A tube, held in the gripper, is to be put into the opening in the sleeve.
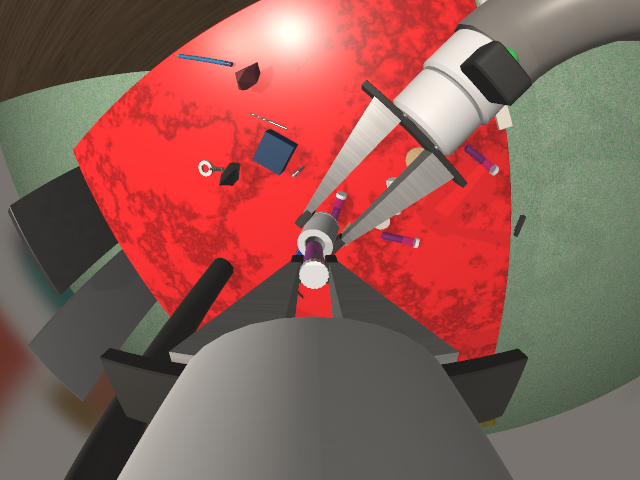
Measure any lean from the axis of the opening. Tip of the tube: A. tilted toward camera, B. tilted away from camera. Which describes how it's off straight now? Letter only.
B
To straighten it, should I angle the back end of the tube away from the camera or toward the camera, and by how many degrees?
Away from the camera, 23 degrees
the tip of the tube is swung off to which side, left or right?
left
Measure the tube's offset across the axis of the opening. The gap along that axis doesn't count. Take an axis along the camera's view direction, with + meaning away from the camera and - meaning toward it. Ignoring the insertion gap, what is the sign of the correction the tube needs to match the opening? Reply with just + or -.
-
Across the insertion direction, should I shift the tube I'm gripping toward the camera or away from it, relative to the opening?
I should shift it toward the camera.
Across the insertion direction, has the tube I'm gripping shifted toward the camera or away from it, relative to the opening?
It has shifted away from the camera.
